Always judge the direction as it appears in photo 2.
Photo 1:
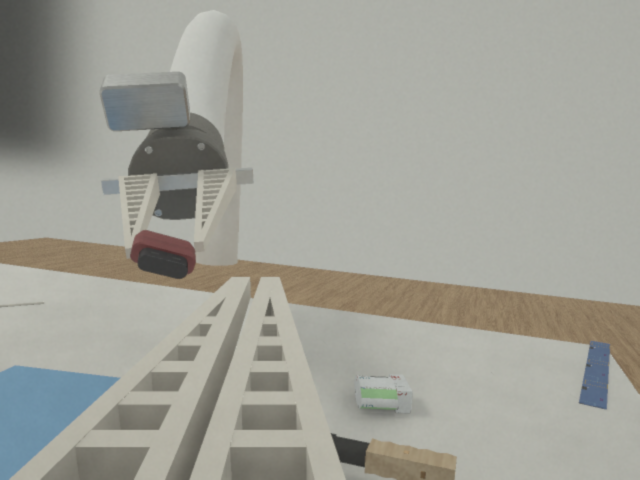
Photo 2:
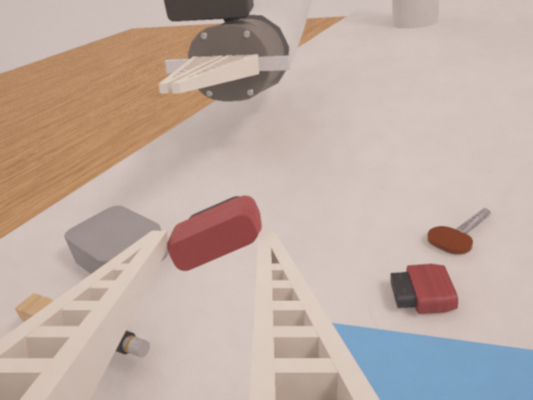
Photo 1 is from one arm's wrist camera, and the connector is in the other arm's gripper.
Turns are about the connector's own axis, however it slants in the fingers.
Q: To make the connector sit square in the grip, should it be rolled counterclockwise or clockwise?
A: Clockwise
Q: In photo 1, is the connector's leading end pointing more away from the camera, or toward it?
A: Toward
